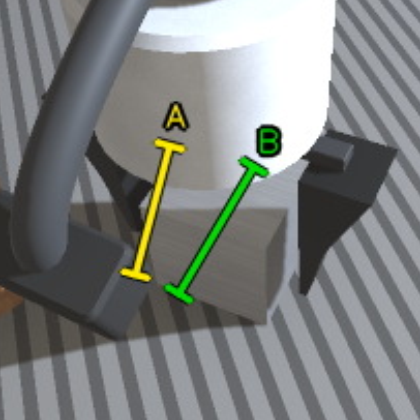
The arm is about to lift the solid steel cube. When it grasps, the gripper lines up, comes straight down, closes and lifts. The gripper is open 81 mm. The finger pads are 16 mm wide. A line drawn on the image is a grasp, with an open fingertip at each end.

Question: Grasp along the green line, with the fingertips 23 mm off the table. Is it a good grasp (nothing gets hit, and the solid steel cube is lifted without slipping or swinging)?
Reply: Yes.
